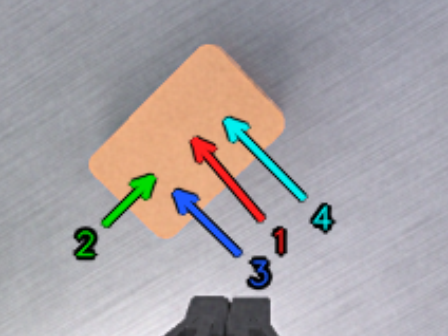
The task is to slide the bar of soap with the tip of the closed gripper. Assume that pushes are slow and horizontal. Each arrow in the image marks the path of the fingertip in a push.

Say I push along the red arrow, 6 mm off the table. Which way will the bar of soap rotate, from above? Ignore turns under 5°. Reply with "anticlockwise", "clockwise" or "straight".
straight
